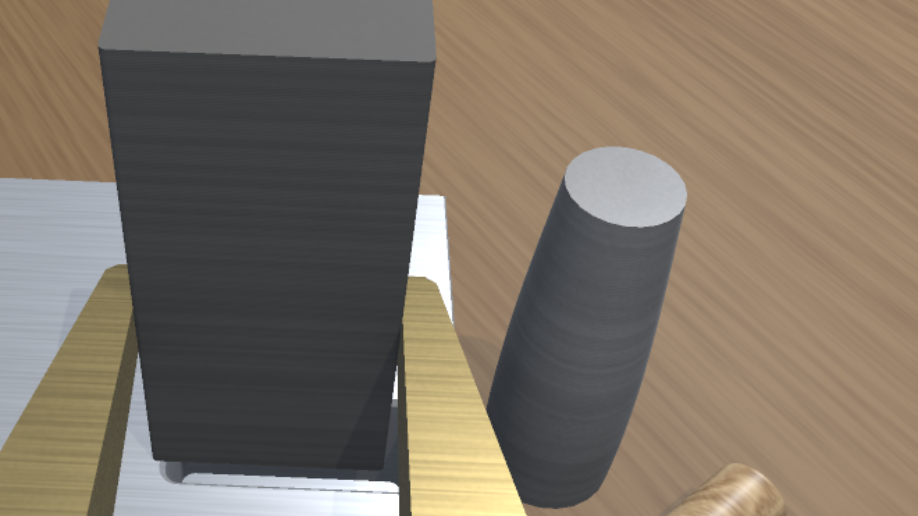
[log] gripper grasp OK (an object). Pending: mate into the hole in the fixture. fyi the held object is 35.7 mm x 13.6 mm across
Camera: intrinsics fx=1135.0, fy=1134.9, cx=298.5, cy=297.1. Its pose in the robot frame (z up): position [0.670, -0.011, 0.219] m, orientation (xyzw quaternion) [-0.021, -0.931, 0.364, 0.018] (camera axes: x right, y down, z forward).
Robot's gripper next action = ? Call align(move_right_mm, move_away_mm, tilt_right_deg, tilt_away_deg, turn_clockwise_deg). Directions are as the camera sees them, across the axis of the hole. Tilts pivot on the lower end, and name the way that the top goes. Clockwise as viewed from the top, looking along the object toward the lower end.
align(3.3, -1.9, 0, 0, 0)
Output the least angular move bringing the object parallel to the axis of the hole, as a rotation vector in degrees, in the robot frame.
[0, 0, 0]
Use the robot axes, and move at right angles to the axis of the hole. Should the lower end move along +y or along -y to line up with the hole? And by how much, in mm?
+y, 2 mm
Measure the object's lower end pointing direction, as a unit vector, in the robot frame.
[0.00, 0.00, -1.00]
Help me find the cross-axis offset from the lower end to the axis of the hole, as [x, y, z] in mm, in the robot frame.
[-3.3, 2.0, 0.0]
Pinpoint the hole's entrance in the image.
(291, 440)
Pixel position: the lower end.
(270, 429)
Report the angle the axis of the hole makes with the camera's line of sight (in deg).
36°
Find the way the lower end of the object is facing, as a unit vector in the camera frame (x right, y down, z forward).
[-0.02, 0.68, 0.73]
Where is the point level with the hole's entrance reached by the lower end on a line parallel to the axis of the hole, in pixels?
(270, 430)
